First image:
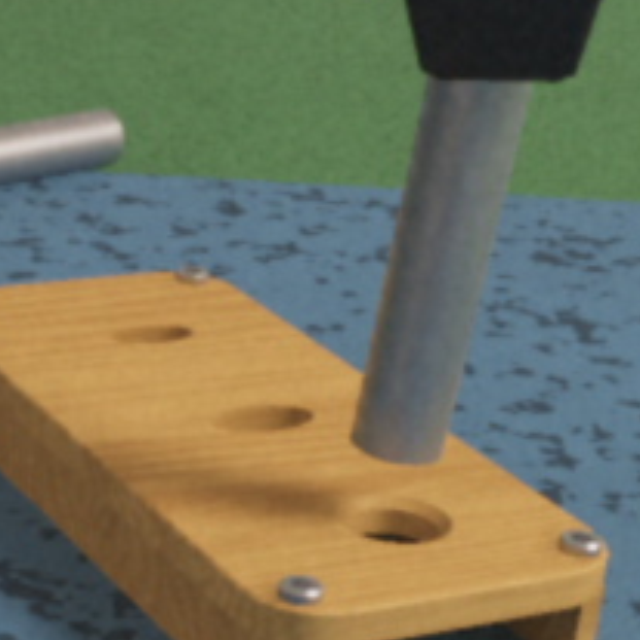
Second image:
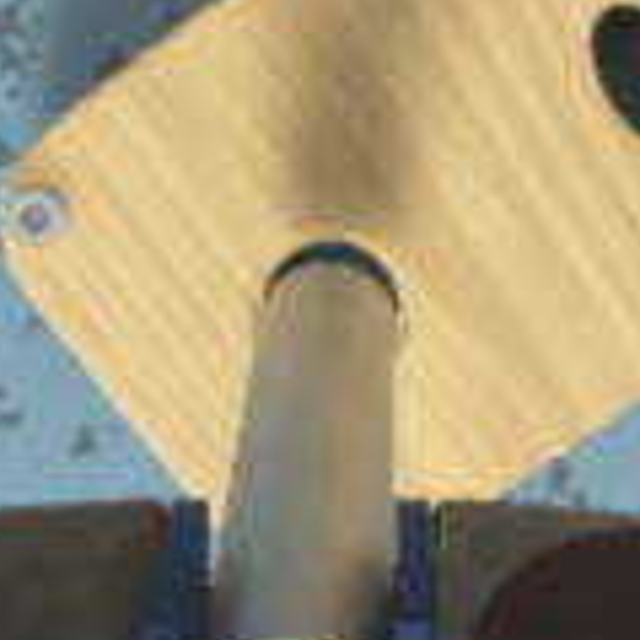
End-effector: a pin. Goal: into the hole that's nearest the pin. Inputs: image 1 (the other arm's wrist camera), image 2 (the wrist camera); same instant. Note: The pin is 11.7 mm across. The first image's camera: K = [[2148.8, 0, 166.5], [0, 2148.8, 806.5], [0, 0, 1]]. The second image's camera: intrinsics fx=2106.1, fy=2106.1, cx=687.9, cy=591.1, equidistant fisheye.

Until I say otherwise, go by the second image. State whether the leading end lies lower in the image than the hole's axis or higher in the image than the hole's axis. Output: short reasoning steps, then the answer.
Leading end at (327, 329), hole at (330, 310)
Gap along the axis ≈ 9.7 mm
Pushed straight in, it lands at (330, 299)
Its miss has a component of 10.5 px up in the image
Scale that way ≈ 10.94 px/mm
Offset = 10.5 / 10.94 = 1.0 mm
Answer: higher
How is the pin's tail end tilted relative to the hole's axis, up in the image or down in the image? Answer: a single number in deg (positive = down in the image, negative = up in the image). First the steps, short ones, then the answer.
Leading end at (327, 329)
50 mm back along its center line: (301, 612)
If it were straight, that would be at (301, 548)
The difference has a component of 65.4 px down in the image
At about 14.99 px/mm, that's 65.4 / 14.99 = 4.4 mm
Its tail end leans asin(4.4 / 50) = 5° that way, so its leading end points up in the image
Answer: 5
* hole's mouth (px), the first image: (394, 518)
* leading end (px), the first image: (395, 445)
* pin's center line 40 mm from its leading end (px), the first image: (469, 124)
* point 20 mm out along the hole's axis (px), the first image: (414, 368)
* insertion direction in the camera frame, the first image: [-0.07, 0.85, 0.53]
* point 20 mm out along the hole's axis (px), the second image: (322, 375)
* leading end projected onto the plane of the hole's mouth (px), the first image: (386, 517)
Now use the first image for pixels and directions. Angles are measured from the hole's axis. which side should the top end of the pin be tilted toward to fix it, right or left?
left
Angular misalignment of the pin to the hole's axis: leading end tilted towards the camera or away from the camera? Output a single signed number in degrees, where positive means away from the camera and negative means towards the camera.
0
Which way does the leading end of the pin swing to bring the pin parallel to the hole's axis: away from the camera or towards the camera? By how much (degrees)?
0°
